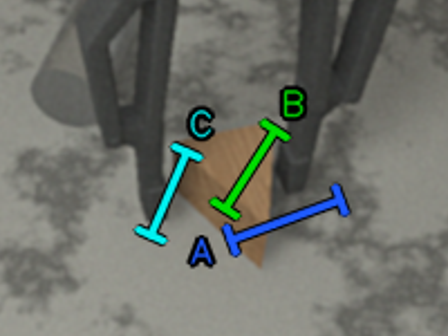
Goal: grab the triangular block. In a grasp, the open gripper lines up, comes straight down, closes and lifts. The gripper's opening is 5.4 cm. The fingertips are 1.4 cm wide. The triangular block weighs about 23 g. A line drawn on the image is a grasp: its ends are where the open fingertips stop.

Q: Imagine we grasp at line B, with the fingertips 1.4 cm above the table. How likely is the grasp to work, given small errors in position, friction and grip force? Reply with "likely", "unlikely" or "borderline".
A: unlikely
